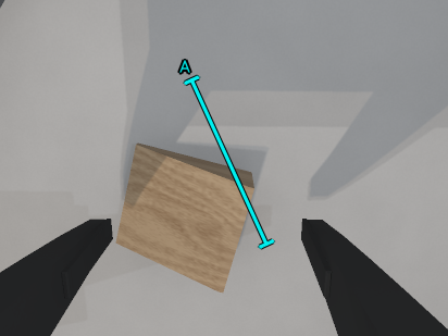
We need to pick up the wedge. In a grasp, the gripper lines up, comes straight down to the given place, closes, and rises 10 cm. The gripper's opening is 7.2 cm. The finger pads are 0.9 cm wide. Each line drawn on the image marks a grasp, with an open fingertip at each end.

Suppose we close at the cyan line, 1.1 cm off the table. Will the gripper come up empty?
Yes.
